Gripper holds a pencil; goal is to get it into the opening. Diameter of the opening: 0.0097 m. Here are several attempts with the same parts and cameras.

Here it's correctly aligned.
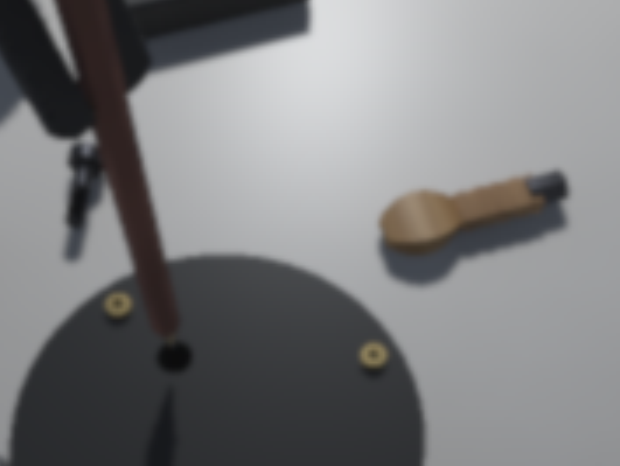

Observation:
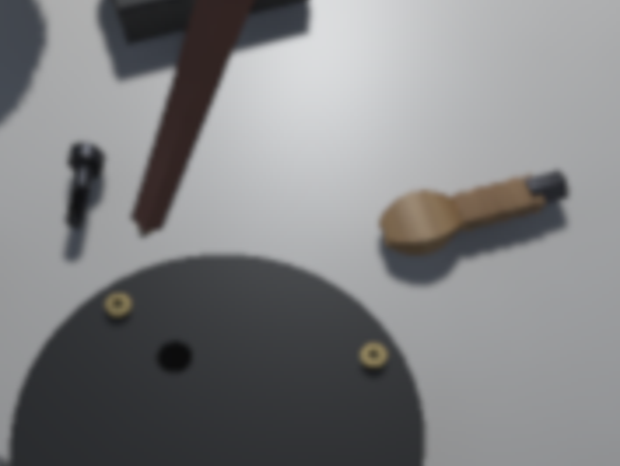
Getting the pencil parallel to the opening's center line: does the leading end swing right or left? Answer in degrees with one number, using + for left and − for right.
-13

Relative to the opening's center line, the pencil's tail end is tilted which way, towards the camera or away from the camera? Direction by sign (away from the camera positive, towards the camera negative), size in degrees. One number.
-15

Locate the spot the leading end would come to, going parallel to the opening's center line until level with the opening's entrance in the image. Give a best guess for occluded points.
(177,369)

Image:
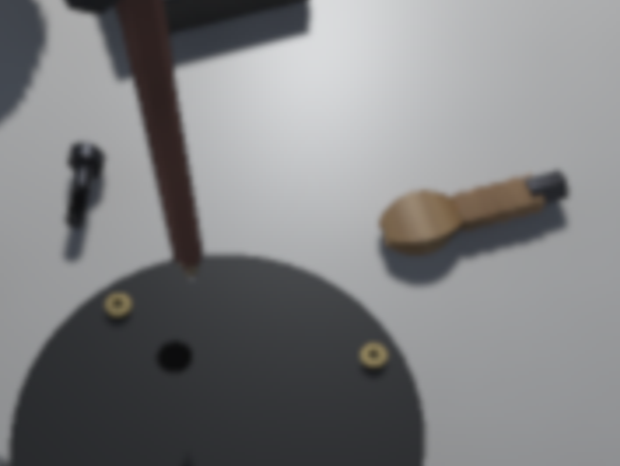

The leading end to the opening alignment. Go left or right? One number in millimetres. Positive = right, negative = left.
-8.8

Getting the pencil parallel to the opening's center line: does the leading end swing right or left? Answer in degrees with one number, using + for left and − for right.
0

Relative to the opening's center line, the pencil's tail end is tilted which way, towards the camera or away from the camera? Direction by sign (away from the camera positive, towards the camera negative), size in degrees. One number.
0

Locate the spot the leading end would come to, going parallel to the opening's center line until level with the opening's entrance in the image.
(203,331)

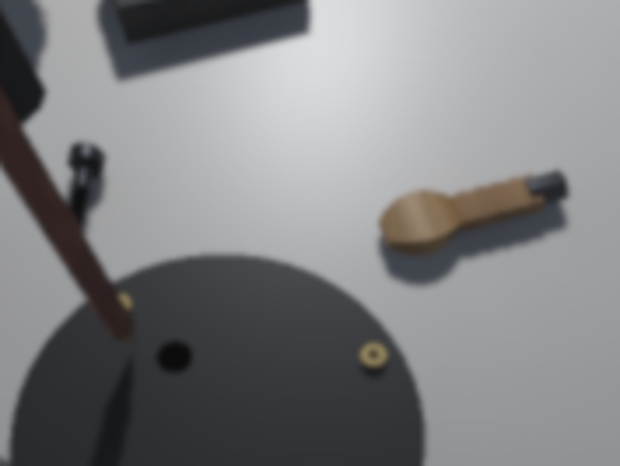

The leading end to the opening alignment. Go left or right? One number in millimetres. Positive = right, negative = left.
+9.6

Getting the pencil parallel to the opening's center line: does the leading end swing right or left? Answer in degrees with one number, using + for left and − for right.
+6

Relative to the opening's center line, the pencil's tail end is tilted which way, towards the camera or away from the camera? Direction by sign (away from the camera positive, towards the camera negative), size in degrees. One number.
-1

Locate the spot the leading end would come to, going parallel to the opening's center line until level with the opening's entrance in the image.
(133,348)

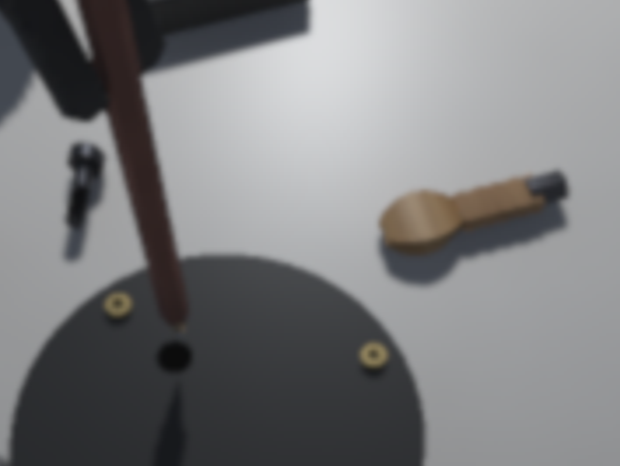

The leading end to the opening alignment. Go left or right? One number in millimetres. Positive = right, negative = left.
-2.8

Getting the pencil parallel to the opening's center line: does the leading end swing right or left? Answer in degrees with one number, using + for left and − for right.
0

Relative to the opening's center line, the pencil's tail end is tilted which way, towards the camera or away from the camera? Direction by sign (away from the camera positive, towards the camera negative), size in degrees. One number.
0

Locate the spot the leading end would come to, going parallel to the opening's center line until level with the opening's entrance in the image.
(183,348)

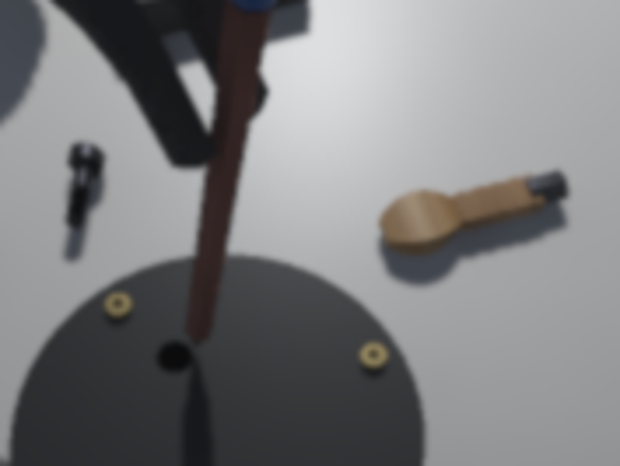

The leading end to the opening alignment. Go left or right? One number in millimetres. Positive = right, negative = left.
-5.9

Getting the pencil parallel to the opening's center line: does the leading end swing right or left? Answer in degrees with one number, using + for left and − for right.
-9

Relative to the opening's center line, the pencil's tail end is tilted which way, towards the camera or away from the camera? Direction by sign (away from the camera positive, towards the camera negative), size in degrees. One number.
-5

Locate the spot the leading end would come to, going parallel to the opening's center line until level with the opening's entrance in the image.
(196,349)

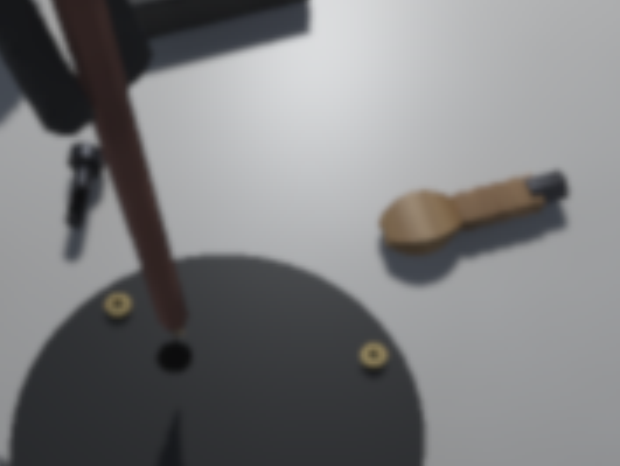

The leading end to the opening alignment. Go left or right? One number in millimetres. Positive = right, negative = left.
-2.5

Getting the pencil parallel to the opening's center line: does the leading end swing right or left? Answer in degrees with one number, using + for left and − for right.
+1

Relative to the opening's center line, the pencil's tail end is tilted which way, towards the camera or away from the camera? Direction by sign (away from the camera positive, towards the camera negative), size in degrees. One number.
-1

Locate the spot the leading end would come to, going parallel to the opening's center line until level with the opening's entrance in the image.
(184,358)

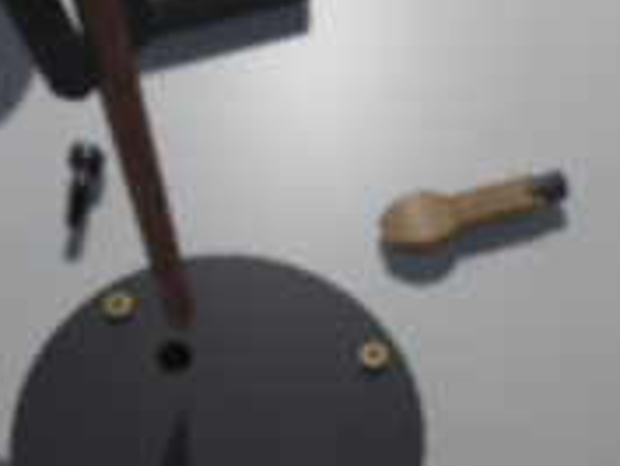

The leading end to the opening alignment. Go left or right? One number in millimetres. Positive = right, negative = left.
-4.0

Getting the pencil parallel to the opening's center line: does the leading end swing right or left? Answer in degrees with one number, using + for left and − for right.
+1

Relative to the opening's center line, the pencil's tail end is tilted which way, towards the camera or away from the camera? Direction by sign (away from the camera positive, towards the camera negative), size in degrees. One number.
+3

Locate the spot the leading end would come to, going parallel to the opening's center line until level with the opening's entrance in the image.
(190,358)
